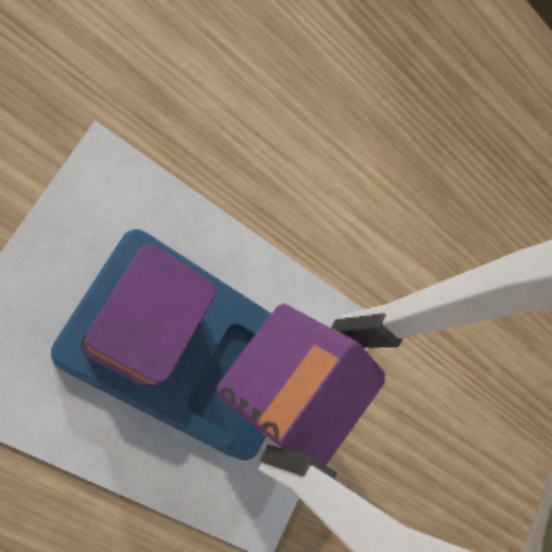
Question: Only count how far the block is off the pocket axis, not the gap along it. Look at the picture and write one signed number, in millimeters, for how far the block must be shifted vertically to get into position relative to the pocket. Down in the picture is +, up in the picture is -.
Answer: +5 mm
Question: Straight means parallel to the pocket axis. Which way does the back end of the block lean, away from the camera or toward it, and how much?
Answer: Away from the camera, 17 degrees.
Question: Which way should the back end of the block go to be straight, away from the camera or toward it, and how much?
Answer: Toward the camera, 17 degrees.
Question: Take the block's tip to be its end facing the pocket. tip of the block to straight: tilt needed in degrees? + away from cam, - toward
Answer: +17°
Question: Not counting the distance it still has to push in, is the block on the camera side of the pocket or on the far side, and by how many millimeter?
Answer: On the far side, 3 mm.
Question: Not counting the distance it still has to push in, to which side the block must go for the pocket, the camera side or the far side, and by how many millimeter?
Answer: To the camera side, 3 mm.
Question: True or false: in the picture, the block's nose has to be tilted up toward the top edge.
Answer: False
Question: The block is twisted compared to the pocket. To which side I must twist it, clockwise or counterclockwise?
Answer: Counterclockwise
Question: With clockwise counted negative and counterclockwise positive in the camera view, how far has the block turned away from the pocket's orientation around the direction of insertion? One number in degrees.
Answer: -2°
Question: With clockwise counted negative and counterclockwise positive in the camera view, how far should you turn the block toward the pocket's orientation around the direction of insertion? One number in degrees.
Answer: +2°
